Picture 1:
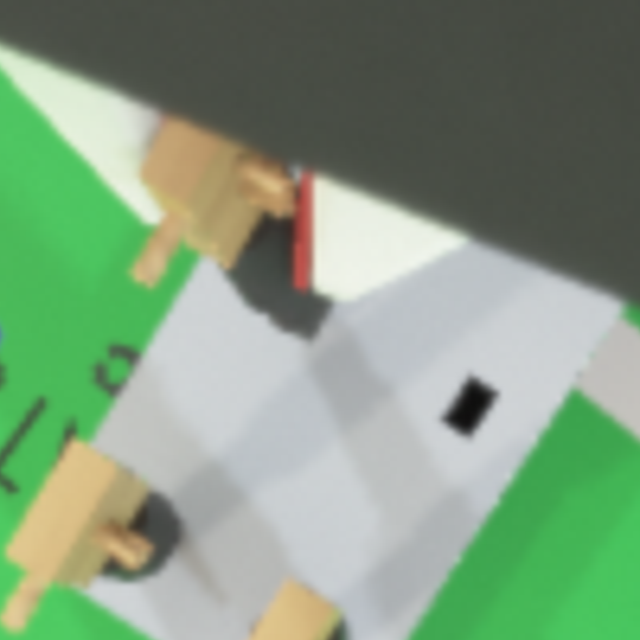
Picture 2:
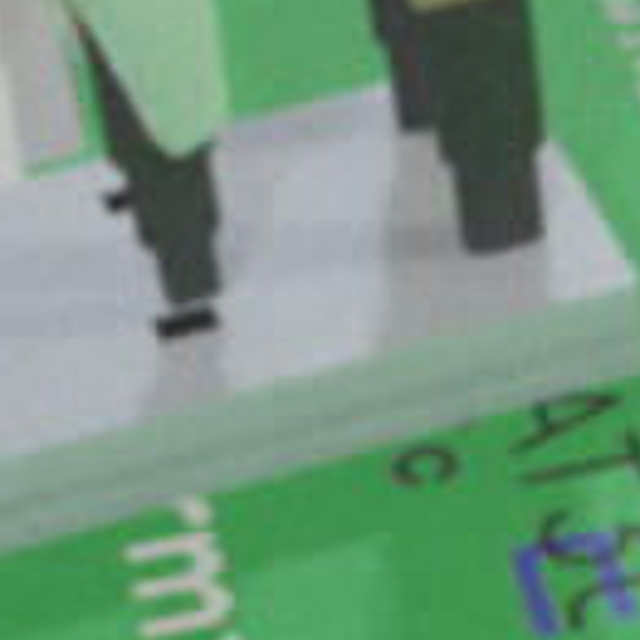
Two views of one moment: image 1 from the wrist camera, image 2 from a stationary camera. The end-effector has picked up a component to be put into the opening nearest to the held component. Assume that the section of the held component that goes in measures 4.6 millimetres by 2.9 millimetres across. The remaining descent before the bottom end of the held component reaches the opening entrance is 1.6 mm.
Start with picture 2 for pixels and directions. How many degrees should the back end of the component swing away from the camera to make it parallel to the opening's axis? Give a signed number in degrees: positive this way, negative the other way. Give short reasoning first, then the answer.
If it were straight, the component would be seen about 53° from end-on
It's seen about 47° from end-on
Its back end leans 53 - 47 = 6° nearer to the camera, so its lower end points further from the camera
Answer: 6
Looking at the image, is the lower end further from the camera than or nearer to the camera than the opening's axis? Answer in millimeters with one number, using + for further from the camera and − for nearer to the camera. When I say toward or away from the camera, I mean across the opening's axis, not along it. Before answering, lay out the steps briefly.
Picture 2: lower end at (192, 291), opening at (186, 323)
Picture 1: lower end at (311, 317), opening at (303, 299)
Let g be the gap along the axis, d the offset away from picture 2's camera, and s the offset to the right in picture 2
s ≈ 0.9 mm
In picture 2 it looks 2.4 mm out along the axis: 0.8 g + 0.6 d = 2.4
In picture 1 it looks -1.7 mm out along the axis: 0.22 g - 0.87 d - 0.43 s = -1.7
Solving: g = 1.6 mm, d = 1.9 mm
Answer: 1.9
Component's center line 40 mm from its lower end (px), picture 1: (218, 157)
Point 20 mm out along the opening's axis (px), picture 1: (283, 249)
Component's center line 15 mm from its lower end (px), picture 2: (164, 156)
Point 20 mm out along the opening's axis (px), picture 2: (148, 123)
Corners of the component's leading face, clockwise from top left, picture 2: (160, 289), (213, 272), (224, 294), (170, 311)
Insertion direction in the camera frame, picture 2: [0.12, 0.82, 0.56]
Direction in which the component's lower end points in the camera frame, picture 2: [0.12, 0.74, 0.66]
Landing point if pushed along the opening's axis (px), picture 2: (195, 307)
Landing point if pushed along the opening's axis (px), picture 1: (312, 320)
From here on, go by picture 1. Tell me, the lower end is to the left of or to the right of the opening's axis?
Right
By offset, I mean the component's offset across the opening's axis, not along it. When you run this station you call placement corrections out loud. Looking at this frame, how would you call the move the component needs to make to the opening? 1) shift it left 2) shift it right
1
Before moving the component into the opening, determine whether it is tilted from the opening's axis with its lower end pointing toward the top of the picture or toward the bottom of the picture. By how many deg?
Down, 5 degrees
